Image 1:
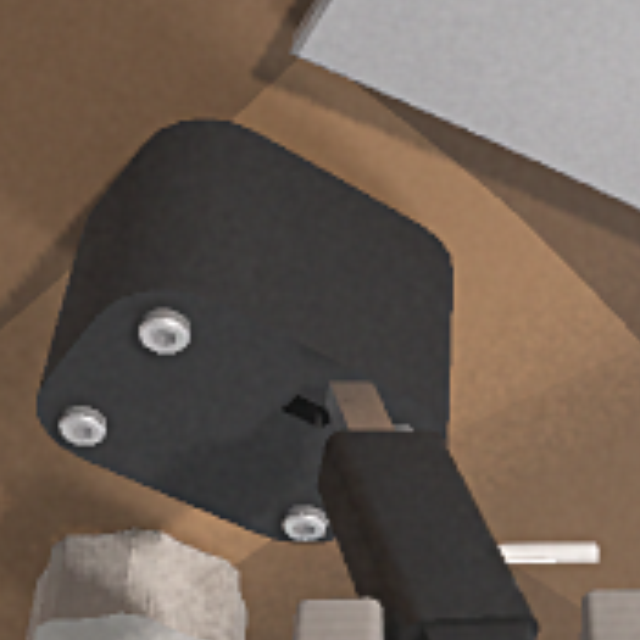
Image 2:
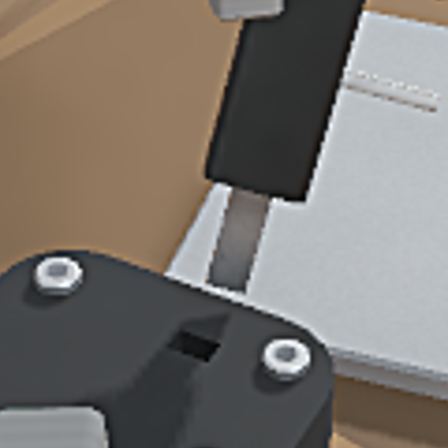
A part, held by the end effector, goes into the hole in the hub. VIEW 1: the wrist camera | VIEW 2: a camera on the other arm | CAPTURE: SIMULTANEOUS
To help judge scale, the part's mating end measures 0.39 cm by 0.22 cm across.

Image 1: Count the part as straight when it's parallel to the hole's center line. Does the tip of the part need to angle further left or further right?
Further right

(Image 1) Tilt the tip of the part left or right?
Right

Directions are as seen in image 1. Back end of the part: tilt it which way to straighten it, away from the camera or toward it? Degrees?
Away from the camera, 19°

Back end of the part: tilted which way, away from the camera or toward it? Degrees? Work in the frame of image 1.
Toward the camera, 19°

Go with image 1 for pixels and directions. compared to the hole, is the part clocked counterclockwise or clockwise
counterclockwise

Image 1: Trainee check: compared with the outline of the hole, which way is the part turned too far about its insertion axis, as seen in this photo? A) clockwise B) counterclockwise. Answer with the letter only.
B

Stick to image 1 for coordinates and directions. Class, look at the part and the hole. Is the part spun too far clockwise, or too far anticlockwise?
anticlockwise

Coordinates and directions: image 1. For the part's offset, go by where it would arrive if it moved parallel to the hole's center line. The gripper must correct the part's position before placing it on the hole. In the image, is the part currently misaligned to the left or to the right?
To the right

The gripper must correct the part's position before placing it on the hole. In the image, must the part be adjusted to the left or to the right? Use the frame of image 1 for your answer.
To the left

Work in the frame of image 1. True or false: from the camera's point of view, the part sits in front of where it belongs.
True
